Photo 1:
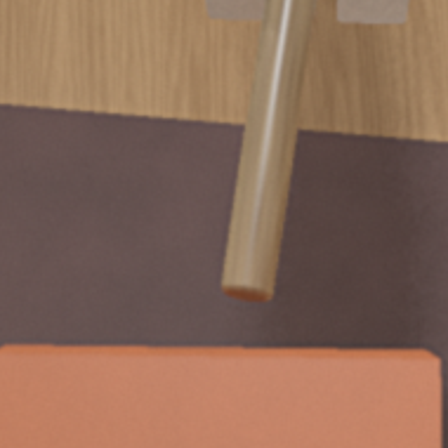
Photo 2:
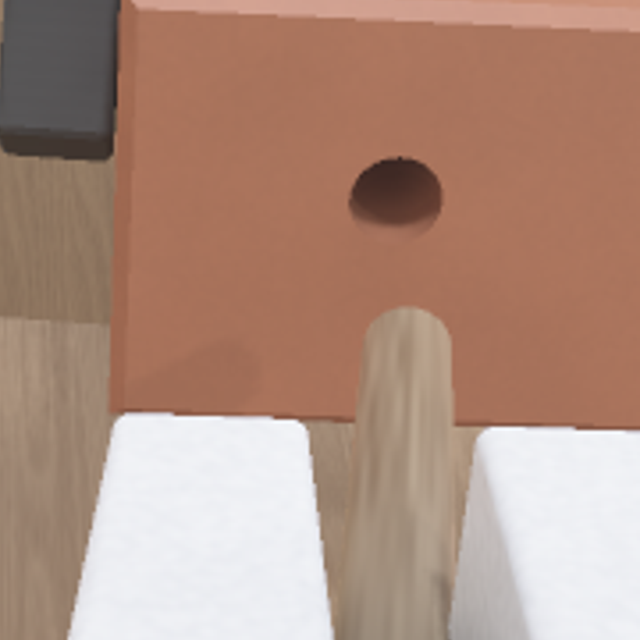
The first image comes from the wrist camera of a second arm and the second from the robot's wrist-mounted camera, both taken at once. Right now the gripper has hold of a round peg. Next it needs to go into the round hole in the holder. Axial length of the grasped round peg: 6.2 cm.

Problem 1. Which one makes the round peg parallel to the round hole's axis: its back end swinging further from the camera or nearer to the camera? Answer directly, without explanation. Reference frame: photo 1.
Further
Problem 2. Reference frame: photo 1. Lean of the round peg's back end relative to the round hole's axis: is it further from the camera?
No
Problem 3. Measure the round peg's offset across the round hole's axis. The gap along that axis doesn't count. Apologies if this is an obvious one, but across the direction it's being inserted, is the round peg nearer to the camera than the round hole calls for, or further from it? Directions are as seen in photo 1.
further
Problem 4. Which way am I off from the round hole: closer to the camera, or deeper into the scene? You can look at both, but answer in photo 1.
Deeper into the scene.
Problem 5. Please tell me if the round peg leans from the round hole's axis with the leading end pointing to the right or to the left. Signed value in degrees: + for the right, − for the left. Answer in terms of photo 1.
-7.4
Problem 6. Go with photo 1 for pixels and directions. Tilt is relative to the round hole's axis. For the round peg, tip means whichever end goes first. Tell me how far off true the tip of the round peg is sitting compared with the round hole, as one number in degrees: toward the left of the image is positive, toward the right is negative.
7.4°
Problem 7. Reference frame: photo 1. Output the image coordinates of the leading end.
(246, 296)
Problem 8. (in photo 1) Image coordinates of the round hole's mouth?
(241, 383)
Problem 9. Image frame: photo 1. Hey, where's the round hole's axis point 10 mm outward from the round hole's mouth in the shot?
(242, 297)
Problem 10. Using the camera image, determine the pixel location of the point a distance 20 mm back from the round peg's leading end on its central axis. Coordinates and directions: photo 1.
(270, 132)
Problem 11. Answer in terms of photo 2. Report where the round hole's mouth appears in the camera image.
(395, 201)
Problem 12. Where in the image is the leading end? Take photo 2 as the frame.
(407, 346)
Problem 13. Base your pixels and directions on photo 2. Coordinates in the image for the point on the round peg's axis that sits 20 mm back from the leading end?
(401, 473)
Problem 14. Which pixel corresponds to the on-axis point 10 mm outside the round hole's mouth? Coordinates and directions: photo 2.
(411, 260)
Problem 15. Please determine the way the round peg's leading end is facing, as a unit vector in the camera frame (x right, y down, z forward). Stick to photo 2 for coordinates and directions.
[0.11, -0.42, 0.90]
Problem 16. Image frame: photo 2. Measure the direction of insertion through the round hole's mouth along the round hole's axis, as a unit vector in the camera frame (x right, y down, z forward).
[-0.02, -0.51, 0.86]
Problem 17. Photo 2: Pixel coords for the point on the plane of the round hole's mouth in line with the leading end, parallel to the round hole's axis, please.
(389, 269)
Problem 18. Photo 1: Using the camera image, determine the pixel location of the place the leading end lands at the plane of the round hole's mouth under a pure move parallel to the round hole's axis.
(244, 395)
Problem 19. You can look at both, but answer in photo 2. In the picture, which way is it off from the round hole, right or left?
left
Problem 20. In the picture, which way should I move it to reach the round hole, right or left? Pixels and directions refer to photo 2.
right
